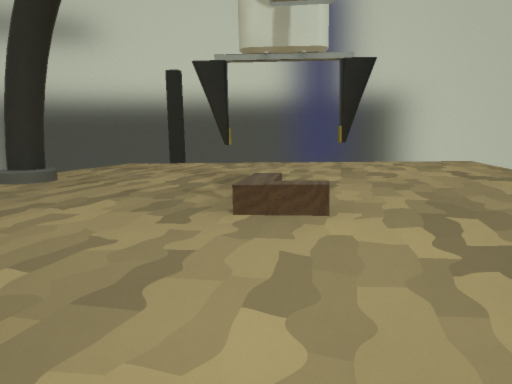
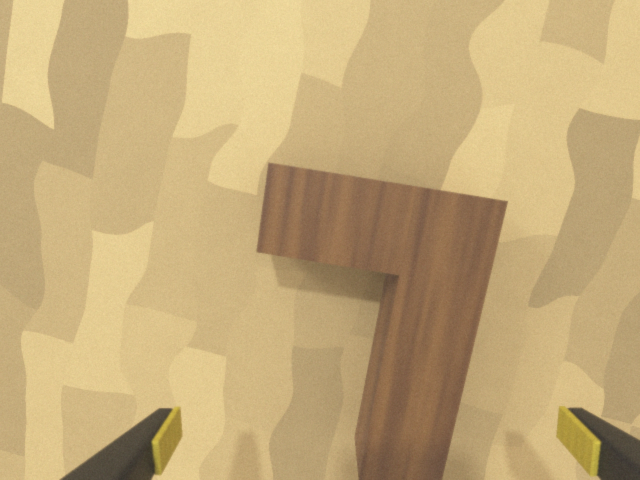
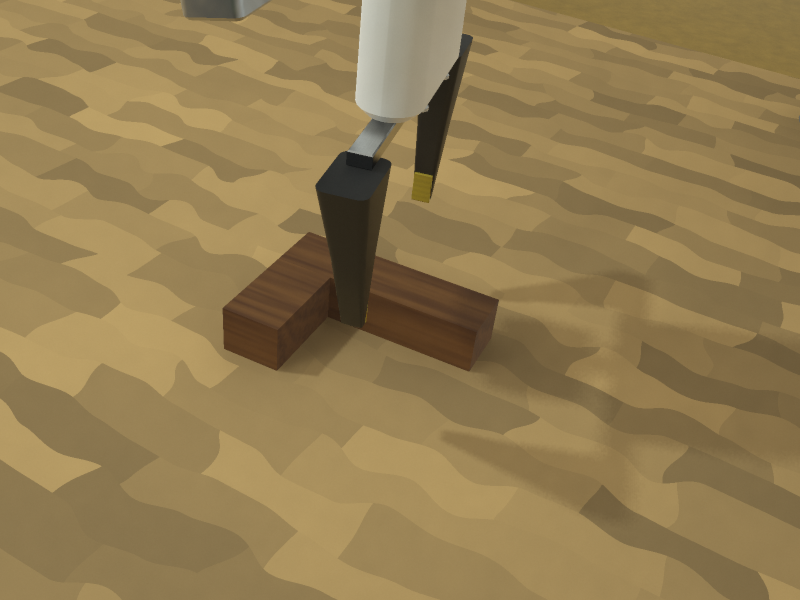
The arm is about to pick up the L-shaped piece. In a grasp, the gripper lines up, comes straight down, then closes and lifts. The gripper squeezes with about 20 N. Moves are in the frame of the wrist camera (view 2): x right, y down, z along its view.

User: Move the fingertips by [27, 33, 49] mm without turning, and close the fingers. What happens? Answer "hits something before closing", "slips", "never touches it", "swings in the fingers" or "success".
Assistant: success

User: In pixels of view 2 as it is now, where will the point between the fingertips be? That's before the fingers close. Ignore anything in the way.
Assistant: [420, 448]

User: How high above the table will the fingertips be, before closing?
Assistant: 13 mm

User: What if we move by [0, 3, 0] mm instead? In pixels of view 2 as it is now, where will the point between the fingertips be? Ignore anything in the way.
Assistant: [367, 432]

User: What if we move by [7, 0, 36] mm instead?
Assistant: [375, 378]

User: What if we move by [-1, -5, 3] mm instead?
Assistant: [364, 398]

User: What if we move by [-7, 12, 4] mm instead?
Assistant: [340, 456]

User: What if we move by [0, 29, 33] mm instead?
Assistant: [356, 461]

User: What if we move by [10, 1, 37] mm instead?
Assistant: [381, 379]
